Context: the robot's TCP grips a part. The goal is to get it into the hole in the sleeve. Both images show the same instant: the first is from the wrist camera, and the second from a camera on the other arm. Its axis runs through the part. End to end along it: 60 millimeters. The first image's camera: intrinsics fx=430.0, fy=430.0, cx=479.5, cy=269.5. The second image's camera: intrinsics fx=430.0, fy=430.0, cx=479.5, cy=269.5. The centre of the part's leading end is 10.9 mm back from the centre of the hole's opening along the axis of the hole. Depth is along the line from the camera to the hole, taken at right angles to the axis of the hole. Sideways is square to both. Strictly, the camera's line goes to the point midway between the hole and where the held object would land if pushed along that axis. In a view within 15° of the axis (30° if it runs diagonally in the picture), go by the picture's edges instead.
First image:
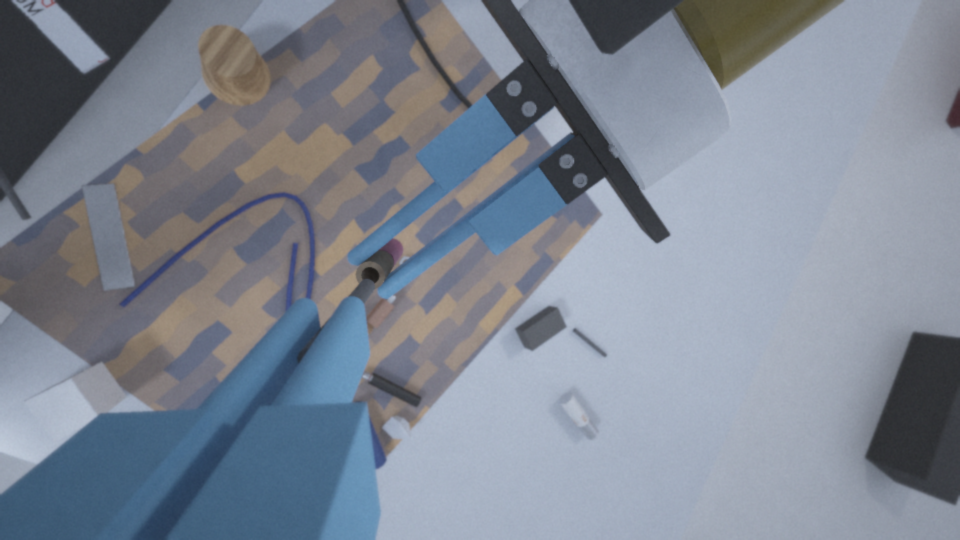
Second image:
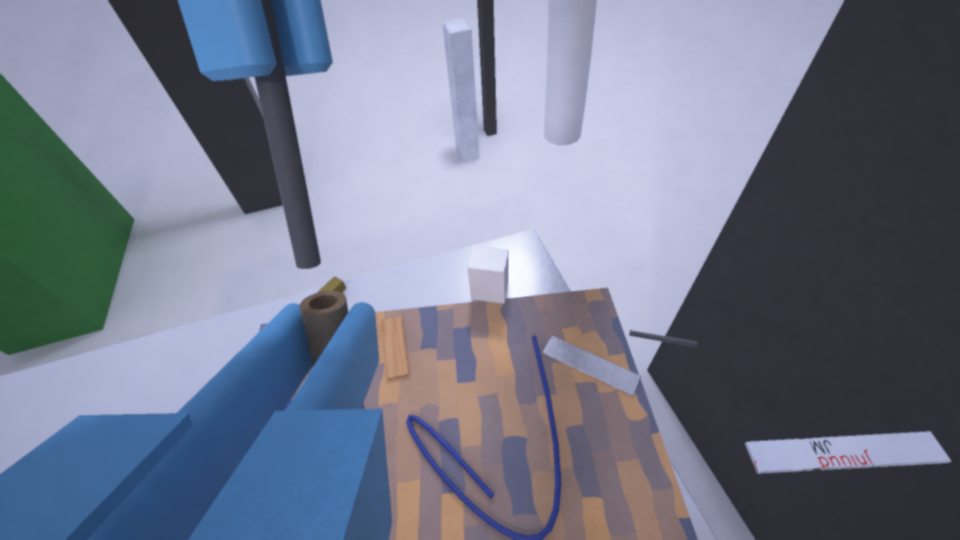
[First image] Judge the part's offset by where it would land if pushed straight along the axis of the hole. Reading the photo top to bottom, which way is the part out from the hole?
Toward the bottom

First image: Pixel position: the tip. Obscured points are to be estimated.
(367, 286)

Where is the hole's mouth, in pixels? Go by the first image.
(370, 275)

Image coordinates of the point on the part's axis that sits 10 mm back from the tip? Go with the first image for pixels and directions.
(360, 294)

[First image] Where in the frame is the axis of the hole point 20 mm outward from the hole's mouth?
(357, 290)

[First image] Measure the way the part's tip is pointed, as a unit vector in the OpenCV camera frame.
[-0.04, -0.24, 0.97]

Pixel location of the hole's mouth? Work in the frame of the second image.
(323, 301)

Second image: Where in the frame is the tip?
(308, 263)

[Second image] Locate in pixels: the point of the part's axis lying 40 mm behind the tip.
(271, 83)

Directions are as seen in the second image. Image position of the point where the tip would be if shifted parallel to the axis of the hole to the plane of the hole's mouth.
(316, 302)

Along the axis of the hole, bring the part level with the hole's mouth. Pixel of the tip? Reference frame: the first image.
(373, 278)

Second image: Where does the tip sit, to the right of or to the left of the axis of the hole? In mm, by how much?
left, 1.5 mm

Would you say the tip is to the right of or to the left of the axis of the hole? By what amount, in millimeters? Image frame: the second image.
left, 1.5 mm
